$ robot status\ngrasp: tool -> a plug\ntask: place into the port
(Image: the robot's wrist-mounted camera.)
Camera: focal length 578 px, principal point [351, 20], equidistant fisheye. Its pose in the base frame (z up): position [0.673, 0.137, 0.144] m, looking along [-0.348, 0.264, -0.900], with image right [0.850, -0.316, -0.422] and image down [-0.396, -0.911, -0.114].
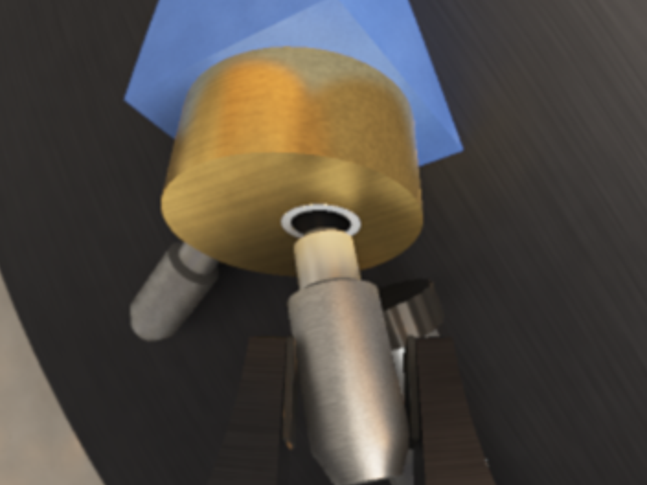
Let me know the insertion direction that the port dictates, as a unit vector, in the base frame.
[0.00, 0.80, -0.59]

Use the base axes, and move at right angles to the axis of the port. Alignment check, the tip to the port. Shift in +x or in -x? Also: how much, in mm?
0 mm

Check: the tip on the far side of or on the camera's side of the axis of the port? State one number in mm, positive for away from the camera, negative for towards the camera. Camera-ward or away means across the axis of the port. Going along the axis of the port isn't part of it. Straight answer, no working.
+1

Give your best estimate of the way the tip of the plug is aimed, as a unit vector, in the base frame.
[-0.15, 0.84, -0.51]

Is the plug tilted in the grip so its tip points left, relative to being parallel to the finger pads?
Yes

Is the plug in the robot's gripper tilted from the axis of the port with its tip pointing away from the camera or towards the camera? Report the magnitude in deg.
Away, 0.8 deg

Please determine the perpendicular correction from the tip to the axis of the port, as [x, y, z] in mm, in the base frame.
[0.2, 0.4, 0.6]

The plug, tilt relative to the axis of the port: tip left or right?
Left

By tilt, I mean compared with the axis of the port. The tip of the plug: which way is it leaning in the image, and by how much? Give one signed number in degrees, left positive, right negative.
10.0°
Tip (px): [321, 237]
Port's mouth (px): [320, 224]
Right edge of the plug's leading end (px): [342, 234]
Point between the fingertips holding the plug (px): [351, 346]
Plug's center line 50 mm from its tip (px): [367, 476]
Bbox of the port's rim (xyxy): [290, 209, 351, 237]
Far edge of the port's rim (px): [320, 237]
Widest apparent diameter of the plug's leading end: 41 px
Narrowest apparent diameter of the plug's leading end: 18 px
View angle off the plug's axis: 63.0 deg
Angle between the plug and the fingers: 10.4 deg
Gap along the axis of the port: 3 mm
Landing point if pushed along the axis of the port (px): [322, 225]
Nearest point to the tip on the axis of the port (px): [320, 235]
